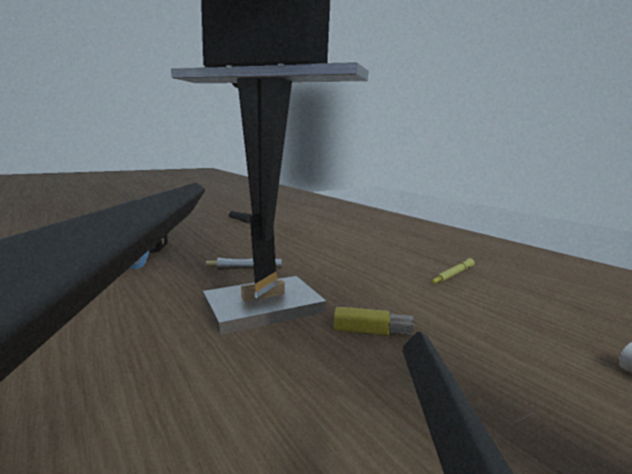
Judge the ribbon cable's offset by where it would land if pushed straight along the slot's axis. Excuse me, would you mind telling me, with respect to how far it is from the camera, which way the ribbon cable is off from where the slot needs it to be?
Too near the camera
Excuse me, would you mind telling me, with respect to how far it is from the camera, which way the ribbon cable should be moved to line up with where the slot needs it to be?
Farther from the camera
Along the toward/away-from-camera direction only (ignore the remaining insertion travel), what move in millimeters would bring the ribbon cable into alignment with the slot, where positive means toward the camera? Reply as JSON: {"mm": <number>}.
{"mm": -12.9}
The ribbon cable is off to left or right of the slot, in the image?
Right
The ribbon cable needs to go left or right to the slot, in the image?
Left
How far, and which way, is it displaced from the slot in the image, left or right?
2.5 mm right
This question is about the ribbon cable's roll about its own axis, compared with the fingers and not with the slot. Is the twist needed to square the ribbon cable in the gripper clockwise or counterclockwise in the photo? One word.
counterclockwise
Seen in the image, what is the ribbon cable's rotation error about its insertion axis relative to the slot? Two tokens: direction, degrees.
anticlockwise 35.0
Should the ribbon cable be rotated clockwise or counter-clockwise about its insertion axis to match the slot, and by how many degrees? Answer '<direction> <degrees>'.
clockwise 35.0
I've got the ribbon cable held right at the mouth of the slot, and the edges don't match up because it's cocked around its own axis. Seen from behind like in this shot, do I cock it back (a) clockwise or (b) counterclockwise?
a
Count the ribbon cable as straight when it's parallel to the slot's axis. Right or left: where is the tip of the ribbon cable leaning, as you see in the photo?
right
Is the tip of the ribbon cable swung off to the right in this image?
Yes.
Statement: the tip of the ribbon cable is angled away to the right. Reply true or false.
true
